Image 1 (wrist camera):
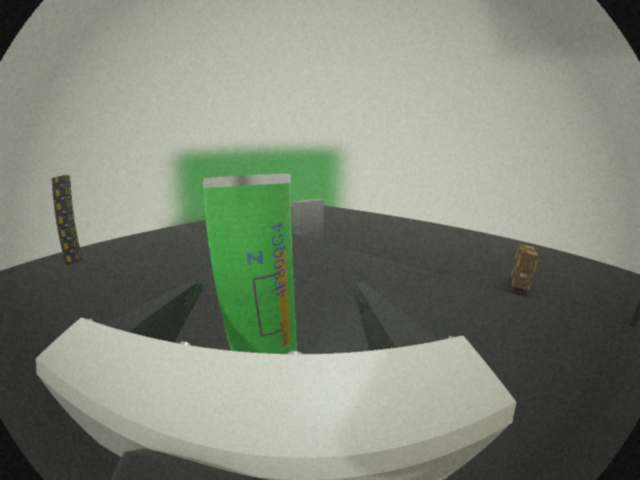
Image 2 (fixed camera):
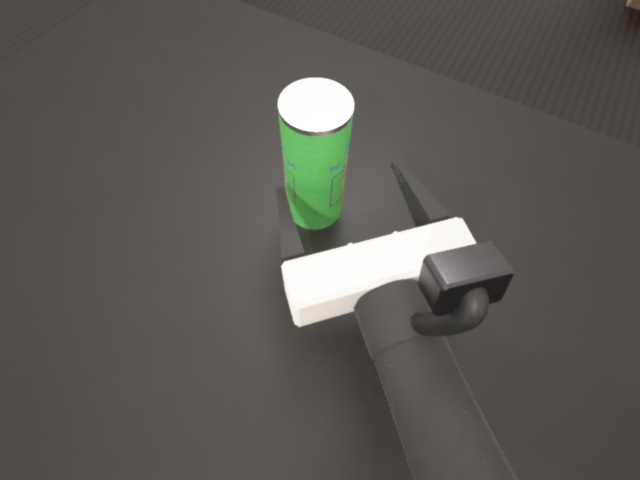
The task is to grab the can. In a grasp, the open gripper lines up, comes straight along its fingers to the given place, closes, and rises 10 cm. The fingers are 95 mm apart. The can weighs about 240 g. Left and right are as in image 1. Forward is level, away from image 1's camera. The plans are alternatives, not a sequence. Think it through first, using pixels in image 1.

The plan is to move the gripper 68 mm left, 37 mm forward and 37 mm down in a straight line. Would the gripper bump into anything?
Path of the gripper's tip: [273, 288] to [210, 302]
Height above the table: 68 mm to 30 mm
After 49 mm, a finger hits the can at [293, 299].
Answer: Yes.

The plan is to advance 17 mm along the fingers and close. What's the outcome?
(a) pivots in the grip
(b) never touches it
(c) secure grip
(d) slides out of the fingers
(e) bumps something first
Open fingertips: [212, 275] and [348, 275]
Their height above the table: 68 mm
Way in: clear.
The fingers overlap it by 28 mm from their tips.
Width at the pads: 52 mm
Once gripped, the pads press on it head-on.
Weight: about 240 g
Center of mass: [253, 278]
The pads can hold that.
Answer: c

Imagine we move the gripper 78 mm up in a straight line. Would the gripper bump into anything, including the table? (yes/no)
Path of the gripper's tip: [273, 288] to [268, 152]
Height above the table: 68 mm to 146 mm
Nothing is in the way.
Answer: no

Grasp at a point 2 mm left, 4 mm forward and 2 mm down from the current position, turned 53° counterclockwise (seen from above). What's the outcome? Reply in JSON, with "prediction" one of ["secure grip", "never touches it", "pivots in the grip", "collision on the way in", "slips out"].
Open fingertips: [207, 322] and [316, 265]
Their height above the table: 66 mm
Way in: clear.
The fingers overlap it by 8 mm from their tips.
They meet a corner or a slope.
That's too steep for friction to hold.
Answer: {"prediction": "slips out"}

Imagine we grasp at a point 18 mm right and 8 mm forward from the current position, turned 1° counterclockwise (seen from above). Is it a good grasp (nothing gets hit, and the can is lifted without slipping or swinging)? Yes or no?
Open fingertips: [230, 283] and [377, 281]
Their height above the table: 68 mm
Way in: a finger hits the can at [225, 297].
Answer: No

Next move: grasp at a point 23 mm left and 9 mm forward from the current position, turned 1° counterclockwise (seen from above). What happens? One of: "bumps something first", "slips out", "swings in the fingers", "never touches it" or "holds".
Open fingertips: [180, 278] and [315, 280]
Their height above the table: 68 mm
Way in: clear.
The fingers overlap it by 21 mm from their tips.
Width at the pads: 51 mm
Once gripped, the pads press on it about 15° from head-on.
Weight: about 240 g
Center of mass: [253, 278]
The pads can hold that.
Answer: holds
